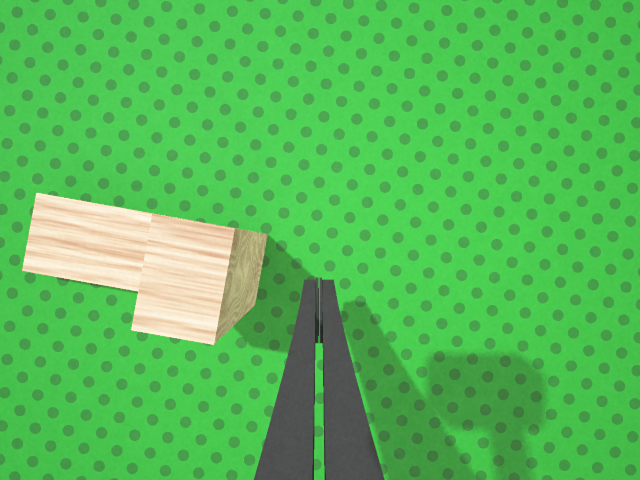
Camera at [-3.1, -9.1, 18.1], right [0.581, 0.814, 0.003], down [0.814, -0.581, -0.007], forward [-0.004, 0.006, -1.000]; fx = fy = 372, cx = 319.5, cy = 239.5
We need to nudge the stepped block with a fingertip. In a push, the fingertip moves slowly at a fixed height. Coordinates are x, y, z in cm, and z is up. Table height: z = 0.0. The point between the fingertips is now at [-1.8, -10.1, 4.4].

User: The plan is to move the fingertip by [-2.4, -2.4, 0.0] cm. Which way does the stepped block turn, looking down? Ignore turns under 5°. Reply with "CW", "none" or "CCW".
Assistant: none

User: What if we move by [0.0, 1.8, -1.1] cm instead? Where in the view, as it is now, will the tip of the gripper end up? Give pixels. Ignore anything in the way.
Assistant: [355, 259]

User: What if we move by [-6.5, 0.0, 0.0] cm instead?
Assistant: [216, 145]

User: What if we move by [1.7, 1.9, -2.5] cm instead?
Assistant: [377, 287]

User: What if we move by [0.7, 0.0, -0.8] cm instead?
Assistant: [328, 300]
